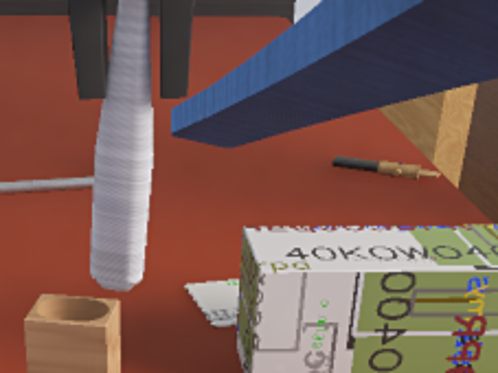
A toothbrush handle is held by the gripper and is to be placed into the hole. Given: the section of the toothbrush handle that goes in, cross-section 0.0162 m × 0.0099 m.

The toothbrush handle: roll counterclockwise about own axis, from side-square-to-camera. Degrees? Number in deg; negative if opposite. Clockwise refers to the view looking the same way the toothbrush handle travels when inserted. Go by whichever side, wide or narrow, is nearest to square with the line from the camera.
-12
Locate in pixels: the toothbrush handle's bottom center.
[115, 285]
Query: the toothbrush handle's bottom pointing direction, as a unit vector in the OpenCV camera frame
[-0.08, 0.82, 0.57]
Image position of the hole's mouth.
[72, 308]
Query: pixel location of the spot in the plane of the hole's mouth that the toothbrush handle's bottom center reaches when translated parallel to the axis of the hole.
[115, 296]
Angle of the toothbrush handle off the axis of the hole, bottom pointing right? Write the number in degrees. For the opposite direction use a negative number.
-4
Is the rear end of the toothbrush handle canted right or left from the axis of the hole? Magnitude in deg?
right, 4°
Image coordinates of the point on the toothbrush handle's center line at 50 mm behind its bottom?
[125, 125]
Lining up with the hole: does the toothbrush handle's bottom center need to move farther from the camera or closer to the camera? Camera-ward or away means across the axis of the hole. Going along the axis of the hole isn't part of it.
closer
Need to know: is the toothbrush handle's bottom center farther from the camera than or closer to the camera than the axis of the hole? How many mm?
farther, 8 mm
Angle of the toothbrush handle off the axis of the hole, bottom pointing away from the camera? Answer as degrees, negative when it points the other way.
+6
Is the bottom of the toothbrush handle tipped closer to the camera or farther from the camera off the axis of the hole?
farther
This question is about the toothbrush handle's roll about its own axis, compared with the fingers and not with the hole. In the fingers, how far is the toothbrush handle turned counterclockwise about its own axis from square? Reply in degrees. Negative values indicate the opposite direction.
-10
